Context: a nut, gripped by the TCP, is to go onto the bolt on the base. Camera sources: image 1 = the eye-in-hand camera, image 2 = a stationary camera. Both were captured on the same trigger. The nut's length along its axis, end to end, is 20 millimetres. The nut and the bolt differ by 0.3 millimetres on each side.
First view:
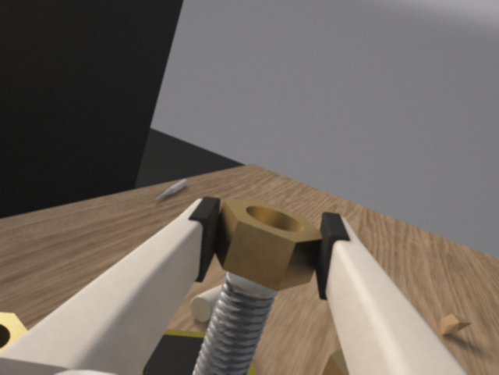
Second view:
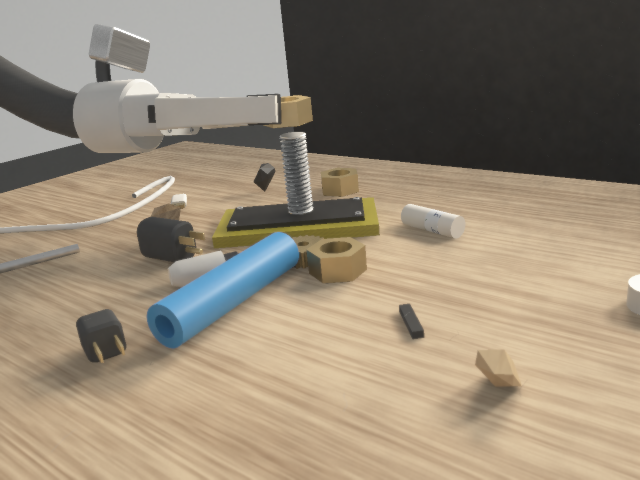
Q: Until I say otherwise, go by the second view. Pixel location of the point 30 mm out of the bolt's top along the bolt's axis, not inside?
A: (288, 100)
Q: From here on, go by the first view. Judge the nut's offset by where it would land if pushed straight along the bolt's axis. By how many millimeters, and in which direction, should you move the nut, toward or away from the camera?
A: 3.7 mm away from the camera
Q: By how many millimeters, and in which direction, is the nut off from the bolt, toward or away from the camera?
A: 3.7 mm toward the camera
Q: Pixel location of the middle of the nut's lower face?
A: (259, 263)
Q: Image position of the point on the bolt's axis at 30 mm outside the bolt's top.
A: (274, 217)
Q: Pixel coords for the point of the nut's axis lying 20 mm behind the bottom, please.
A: (274, 219)
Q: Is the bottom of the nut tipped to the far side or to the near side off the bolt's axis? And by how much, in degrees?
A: 0°
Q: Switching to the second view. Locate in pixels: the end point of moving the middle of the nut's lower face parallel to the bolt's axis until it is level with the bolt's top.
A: (288, 134)
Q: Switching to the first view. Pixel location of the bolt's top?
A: (252, 280)
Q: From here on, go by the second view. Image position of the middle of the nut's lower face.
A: (287, 123)
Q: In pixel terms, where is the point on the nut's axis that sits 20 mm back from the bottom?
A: (285, 100)
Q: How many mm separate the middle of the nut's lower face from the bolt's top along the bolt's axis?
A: 10.1 mm
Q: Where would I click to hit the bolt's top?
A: (292, 134)
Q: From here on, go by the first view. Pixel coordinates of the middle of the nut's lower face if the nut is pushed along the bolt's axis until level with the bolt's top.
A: (251, 284)
